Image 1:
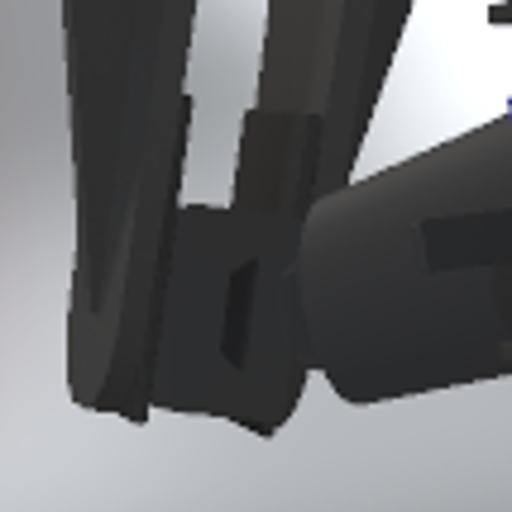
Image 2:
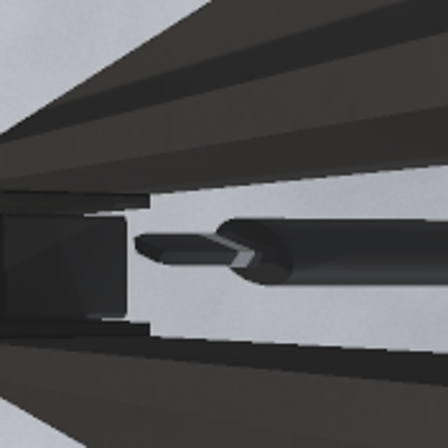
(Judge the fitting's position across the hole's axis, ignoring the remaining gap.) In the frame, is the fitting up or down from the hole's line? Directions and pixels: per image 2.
It's up from the line in the frame.

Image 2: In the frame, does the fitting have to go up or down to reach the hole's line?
It has to go down in the frame.

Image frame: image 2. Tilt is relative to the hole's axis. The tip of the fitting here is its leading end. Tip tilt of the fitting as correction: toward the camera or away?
As correction, the tip should be tilted 8° toward the camera.
